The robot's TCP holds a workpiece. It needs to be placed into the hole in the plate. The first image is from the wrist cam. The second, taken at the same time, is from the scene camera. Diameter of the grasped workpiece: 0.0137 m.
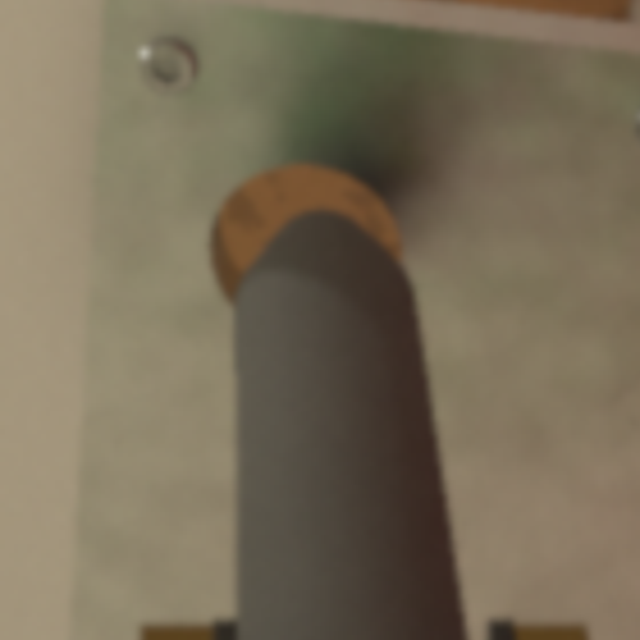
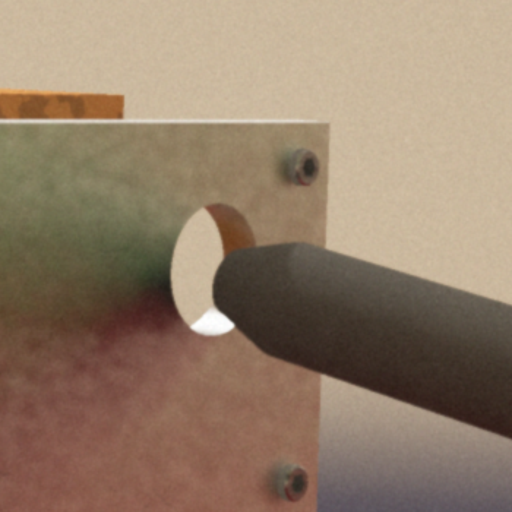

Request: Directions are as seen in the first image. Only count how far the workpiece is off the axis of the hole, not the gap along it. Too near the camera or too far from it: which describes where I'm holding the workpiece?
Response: Too near the camera.
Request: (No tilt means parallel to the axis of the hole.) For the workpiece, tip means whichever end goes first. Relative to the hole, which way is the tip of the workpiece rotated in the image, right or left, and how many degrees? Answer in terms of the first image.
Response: Left, 8.8 degrees
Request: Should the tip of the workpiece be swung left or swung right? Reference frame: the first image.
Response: It should be swung right.
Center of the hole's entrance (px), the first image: (305, 254)
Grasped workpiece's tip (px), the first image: (321, 255)
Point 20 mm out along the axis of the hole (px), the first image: (271, 391)
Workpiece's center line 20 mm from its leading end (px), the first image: (332, 399)
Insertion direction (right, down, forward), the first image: [0.13, -0.26, 0.96]
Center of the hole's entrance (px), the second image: (215, 269)
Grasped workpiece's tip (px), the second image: (235, 282)
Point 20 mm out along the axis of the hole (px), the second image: (350, 284)
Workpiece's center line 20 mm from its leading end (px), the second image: (368, 325)
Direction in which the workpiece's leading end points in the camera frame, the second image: [-0.69, -0.20, 0.70]
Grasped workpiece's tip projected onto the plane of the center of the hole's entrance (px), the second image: (221, 280)
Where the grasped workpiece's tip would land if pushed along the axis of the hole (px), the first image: (324, 243)
